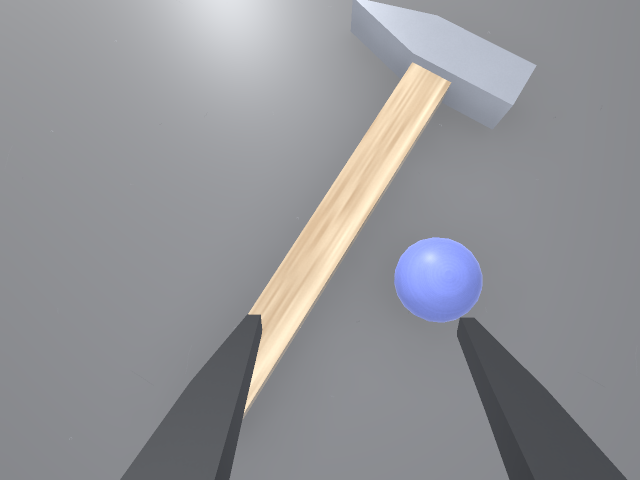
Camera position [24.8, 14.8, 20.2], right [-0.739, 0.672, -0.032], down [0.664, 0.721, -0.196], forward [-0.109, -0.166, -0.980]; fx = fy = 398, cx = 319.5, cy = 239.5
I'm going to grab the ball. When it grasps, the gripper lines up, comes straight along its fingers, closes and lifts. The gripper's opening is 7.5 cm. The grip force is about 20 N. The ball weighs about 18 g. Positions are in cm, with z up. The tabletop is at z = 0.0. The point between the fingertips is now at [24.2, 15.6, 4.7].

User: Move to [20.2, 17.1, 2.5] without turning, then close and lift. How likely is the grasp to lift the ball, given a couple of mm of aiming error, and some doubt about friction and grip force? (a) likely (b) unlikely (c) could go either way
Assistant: c

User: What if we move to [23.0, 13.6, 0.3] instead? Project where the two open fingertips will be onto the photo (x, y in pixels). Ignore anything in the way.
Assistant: [268, 275] and [418, 277]

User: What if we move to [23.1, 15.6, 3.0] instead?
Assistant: [286, 303] and [463, 306]
